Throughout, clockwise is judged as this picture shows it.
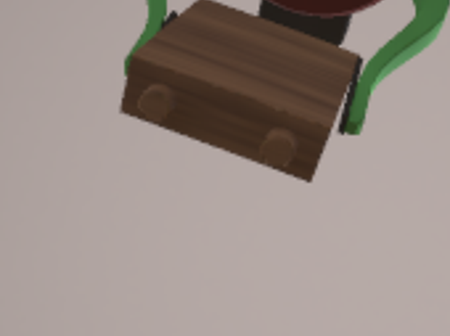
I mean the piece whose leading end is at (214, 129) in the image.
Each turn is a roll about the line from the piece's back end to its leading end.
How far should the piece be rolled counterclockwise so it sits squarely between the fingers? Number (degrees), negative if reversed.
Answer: 6
